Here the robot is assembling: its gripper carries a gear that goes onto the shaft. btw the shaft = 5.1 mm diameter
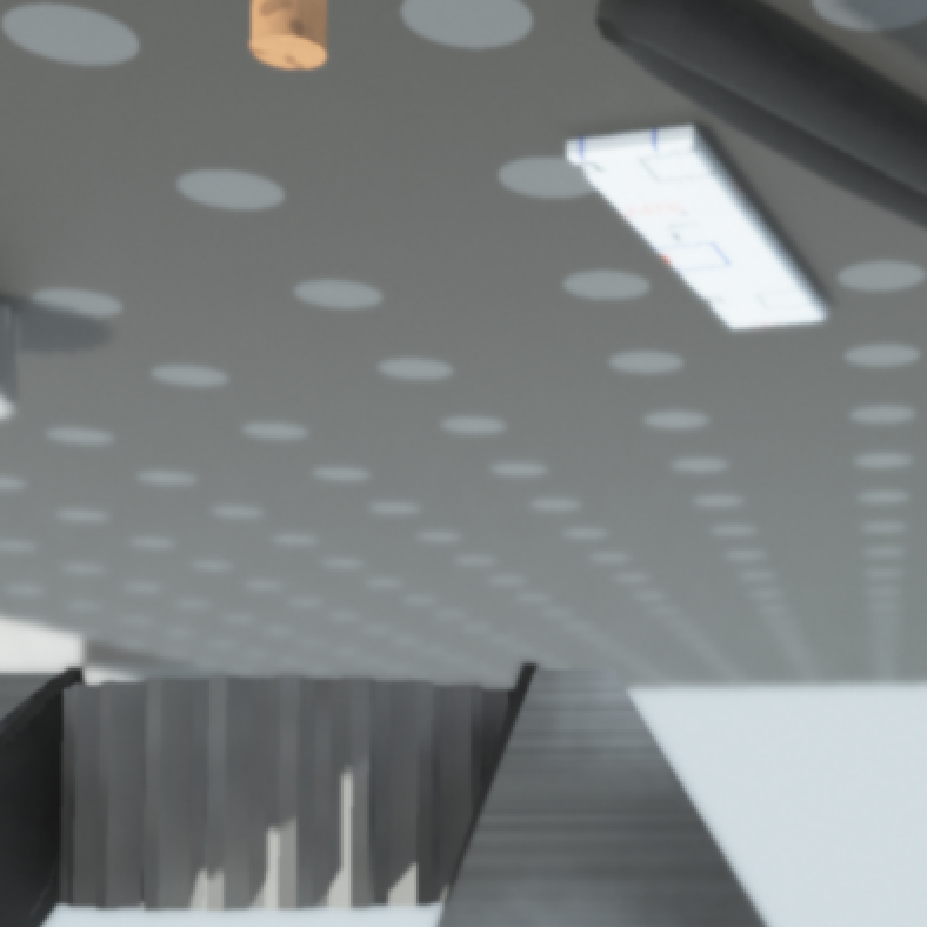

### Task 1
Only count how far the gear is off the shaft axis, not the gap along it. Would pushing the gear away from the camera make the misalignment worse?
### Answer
Yes
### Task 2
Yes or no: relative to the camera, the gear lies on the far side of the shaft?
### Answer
Yes
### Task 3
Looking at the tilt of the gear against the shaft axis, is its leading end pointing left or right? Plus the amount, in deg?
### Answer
0 deg
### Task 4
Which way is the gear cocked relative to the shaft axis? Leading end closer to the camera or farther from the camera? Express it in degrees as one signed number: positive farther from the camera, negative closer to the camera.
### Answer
0
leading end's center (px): (305, 694)
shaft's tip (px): (288, 52)
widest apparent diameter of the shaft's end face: 76 px
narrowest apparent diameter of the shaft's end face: 32 px
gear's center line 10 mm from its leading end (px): (304, 836)
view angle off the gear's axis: 85 deg
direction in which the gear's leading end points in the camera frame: [-0.01, -1.00, 0.07]
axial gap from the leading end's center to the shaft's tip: 44.7 mm
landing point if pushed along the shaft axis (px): (312, 83)
